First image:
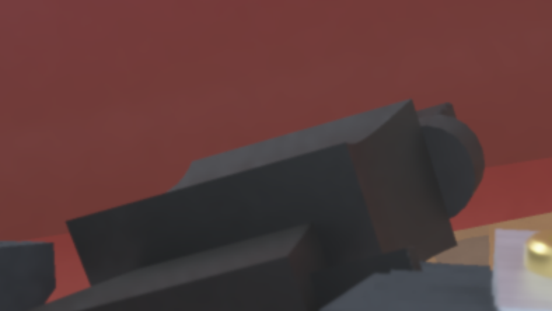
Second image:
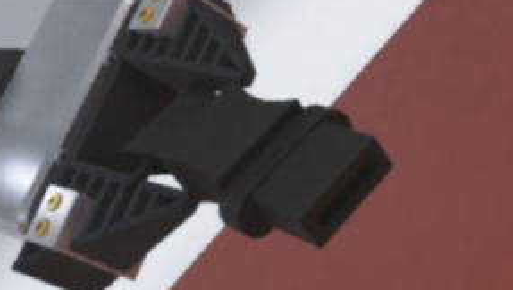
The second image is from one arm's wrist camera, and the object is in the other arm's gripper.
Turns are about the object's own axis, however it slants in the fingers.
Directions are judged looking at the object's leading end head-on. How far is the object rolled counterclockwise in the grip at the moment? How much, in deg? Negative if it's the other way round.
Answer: -20
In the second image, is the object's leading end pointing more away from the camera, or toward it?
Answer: Toward
